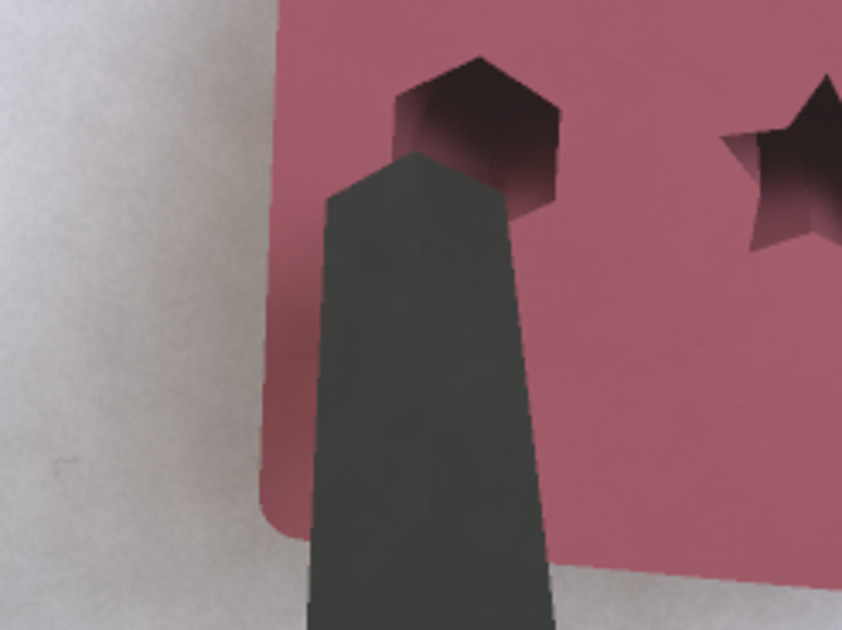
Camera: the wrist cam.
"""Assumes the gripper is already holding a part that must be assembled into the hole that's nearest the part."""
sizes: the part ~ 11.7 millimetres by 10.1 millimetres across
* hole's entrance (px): (474, 148)
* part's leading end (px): (416, 240)
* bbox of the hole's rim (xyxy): [390, 60, 560, 235]
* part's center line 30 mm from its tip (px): (426, 543)
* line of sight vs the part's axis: 27.0°
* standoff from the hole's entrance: 14.7 mm
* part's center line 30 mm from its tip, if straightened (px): (335, 449)
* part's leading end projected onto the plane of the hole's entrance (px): (444, 167)
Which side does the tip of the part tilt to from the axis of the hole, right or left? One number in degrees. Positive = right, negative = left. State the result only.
-10.2
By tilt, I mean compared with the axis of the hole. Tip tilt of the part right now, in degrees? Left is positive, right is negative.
+10.2°
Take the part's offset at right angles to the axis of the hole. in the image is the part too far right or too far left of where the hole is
too far left
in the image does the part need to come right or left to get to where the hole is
right
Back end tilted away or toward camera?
away
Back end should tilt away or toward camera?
toward
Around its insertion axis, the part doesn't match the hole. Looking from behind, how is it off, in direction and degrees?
Counter-clockwise by 3.3°
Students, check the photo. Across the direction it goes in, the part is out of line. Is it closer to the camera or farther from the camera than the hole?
Farther
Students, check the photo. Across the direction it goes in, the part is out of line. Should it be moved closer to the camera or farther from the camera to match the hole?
Closer
